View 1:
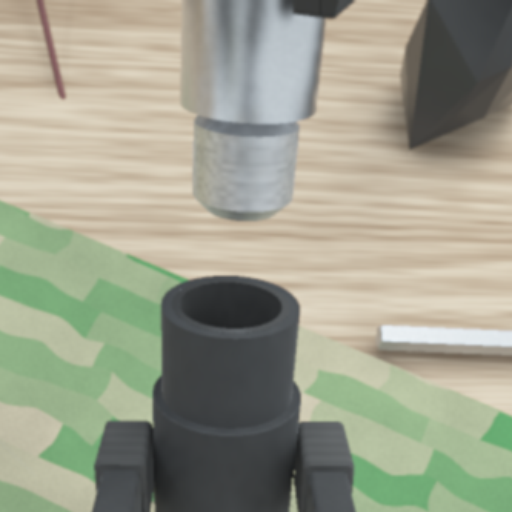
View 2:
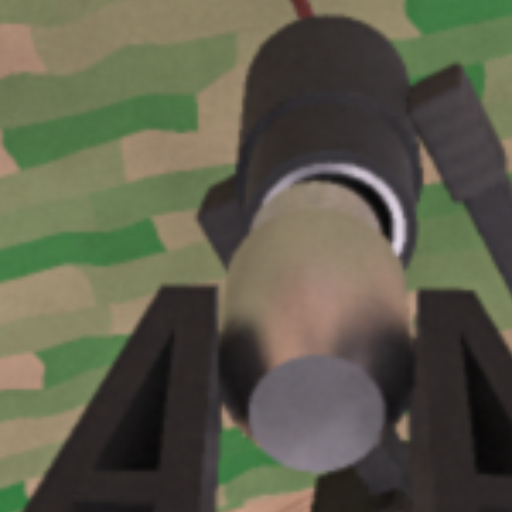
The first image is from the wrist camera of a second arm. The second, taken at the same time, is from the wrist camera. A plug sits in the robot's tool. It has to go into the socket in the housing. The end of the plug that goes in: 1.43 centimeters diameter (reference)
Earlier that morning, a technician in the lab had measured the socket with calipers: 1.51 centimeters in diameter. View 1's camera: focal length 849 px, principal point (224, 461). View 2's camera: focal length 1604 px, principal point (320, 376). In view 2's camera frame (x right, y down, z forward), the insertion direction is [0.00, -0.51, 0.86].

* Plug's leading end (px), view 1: (241, 209)
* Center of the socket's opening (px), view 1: (230, 304)
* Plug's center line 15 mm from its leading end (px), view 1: (248, 98)
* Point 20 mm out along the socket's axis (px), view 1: (236, 167)
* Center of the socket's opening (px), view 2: (330, 231)
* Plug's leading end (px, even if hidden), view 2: (315, 235)
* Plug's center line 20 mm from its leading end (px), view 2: (316, 318)
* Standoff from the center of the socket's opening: 12.3 mm
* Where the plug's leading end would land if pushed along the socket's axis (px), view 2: (315, 189)
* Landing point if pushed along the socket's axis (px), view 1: (237, 288)

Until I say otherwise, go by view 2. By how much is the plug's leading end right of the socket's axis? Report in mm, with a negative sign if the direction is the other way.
-1.7

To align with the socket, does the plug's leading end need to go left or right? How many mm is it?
Right, 1.7 mm

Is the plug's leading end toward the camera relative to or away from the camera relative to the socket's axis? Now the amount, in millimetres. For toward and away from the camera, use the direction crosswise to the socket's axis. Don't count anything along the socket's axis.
Toward, 5.4 mm

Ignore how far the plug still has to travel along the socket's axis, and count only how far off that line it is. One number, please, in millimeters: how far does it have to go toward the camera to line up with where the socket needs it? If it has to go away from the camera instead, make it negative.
-5.4 mm

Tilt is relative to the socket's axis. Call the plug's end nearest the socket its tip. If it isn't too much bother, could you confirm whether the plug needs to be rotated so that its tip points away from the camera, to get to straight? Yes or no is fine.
No

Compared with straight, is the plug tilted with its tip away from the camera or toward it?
It's tilted with its tip away from the camera.
